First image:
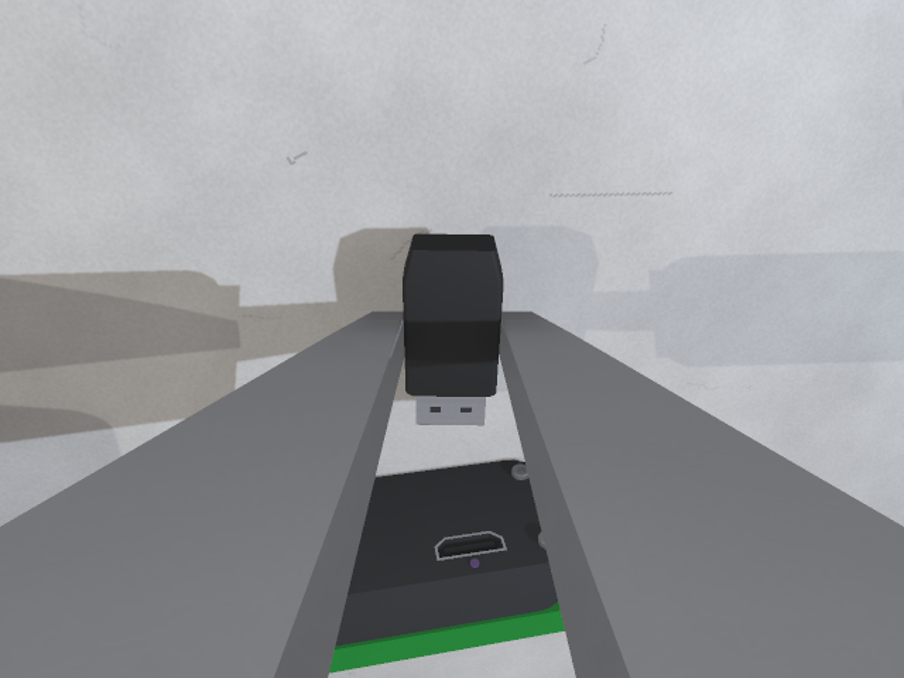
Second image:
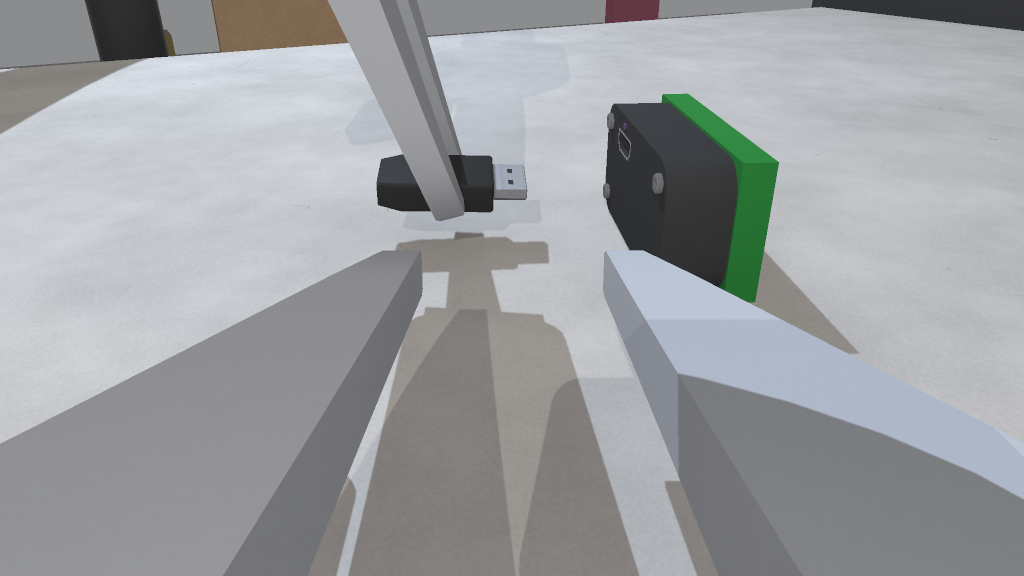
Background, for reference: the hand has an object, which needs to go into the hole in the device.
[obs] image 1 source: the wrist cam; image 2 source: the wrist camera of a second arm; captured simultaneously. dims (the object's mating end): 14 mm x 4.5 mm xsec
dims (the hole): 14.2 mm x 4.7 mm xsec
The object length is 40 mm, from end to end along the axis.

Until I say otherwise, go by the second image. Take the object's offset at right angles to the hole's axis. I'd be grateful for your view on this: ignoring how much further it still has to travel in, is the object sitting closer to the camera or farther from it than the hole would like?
farther
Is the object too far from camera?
Yes
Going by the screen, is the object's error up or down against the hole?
The error is down on the screen.
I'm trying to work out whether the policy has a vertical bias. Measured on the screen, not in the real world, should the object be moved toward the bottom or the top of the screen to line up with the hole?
Top
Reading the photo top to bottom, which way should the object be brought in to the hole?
Toward the top
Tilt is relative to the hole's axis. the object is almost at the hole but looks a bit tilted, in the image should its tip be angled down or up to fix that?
its tip should be angled up.
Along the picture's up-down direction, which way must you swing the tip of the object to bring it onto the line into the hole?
Upward
